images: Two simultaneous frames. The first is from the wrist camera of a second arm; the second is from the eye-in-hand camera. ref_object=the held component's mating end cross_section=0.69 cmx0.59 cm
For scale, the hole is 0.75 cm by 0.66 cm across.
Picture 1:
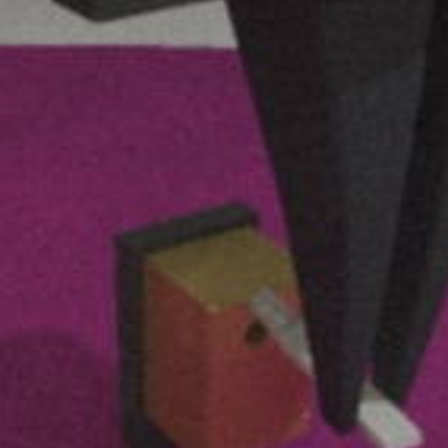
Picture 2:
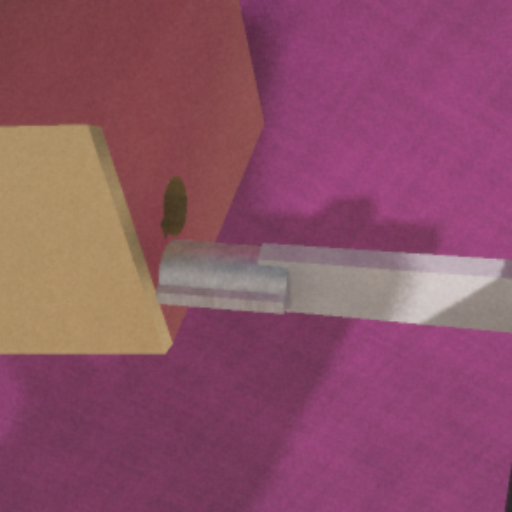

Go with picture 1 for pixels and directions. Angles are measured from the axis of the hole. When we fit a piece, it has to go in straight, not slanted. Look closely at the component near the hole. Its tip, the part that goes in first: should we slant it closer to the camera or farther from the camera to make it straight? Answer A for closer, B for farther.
A
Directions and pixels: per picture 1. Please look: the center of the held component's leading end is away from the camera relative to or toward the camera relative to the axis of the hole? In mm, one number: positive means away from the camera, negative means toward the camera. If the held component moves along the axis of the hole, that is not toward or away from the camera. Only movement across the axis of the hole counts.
-7.0
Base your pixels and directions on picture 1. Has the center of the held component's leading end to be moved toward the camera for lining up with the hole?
no
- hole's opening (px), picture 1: (256, 334)
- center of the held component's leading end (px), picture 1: (261, 303)
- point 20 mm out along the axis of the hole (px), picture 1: (311, 378)
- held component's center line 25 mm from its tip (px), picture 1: (321, 362)
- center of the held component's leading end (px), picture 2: (168, 268)
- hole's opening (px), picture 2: (175, 206)
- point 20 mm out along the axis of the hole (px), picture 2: (357, 203)
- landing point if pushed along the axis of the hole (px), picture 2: (148, 269)
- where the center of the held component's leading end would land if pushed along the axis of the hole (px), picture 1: (255, 299)
